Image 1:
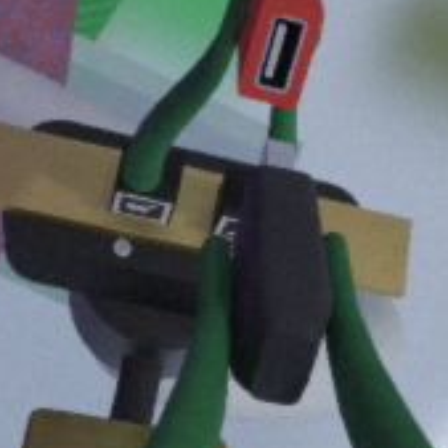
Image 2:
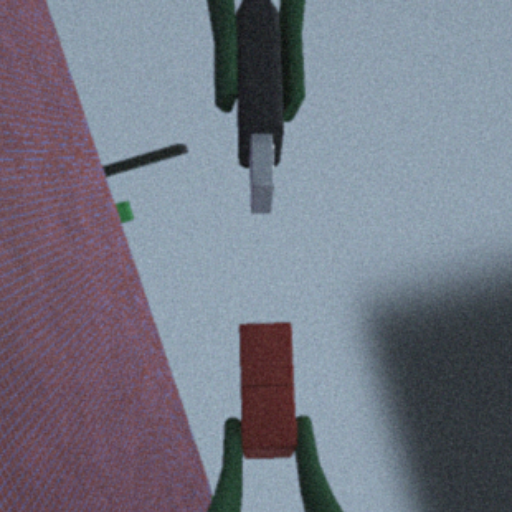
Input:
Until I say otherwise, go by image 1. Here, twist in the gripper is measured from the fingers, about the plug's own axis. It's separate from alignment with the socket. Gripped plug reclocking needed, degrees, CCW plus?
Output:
+14°
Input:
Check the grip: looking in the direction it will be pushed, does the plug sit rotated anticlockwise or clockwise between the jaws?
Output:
It sits rotated clockwise between the jaws.
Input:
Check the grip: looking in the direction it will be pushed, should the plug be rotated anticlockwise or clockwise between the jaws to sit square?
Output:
It should be rotated anticlockwise between the jaws.
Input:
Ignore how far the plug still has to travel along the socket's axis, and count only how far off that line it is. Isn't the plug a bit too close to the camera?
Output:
No
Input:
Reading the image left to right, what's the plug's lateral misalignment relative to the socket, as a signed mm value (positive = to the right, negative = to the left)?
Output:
-3 mm
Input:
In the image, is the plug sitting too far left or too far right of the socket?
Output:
Left
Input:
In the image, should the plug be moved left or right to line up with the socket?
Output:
Right
